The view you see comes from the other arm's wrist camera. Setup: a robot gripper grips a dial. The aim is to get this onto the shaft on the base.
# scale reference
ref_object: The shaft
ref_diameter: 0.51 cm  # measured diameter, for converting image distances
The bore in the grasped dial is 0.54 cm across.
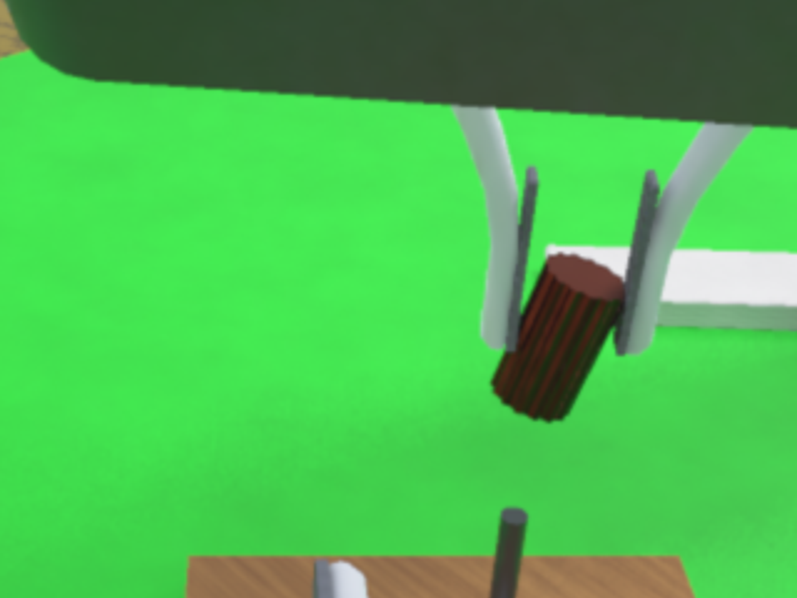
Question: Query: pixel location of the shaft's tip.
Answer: [514, 515]
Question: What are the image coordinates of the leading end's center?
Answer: [529, 396]
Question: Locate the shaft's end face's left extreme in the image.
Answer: [500, 513]
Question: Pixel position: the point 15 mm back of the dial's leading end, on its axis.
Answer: [565, 322]
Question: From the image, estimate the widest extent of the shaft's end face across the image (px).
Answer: 28 px
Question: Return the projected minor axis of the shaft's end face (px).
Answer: 17 px
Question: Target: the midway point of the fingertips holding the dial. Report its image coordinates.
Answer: [563, 345]
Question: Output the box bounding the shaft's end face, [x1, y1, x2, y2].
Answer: [500, 506, 528, 523]
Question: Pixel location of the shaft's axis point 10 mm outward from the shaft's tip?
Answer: [520, 470]
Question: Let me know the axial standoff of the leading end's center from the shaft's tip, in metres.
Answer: 0.025 m
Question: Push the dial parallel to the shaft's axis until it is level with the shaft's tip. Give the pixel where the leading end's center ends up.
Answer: [513, 511]
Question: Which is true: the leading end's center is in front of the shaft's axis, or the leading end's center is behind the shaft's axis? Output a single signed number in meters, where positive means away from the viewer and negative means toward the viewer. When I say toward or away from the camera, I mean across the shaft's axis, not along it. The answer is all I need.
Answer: 0.001
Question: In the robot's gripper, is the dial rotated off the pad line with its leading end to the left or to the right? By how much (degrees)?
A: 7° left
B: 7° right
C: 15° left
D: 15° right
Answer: C
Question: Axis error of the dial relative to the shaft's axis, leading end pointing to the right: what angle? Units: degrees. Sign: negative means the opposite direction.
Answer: -15
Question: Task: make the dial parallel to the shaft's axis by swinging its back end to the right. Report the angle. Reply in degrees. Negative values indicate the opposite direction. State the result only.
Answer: -15
